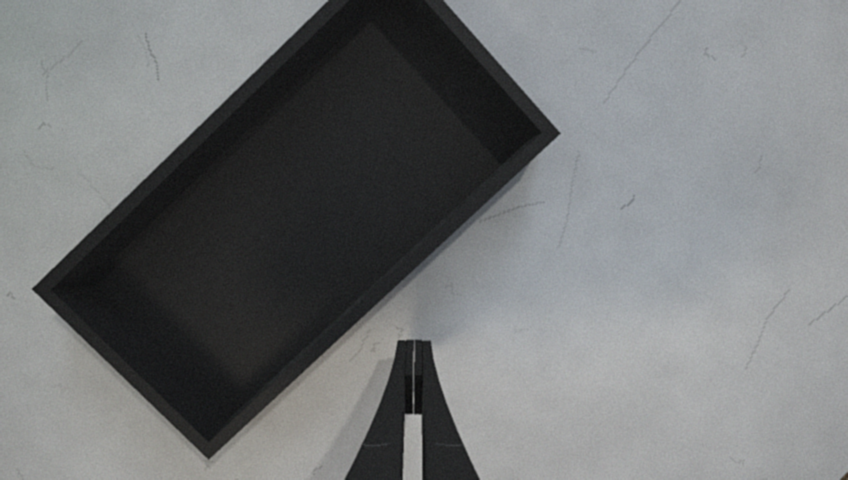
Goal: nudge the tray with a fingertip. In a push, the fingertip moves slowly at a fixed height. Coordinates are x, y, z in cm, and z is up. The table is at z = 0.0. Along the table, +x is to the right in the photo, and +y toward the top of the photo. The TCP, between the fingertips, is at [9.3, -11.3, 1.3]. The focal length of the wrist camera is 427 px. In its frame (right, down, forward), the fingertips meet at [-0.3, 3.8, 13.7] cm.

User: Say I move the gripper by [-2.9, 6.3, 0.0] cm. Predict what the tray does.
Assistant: It slides, and turns counterclockwise by about 30° (seen from above).

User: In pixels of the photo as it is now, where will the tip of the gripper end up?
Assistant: [319, 160]

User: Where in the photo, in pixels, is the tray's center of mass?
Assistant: [306, 210]

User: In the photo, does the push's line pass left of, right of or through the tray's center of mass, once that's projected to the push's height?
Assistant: Right of it

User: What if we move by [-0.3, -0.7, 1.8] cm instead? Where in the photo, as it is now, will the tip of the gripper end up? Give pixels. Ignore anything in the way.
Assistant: [404, 406]
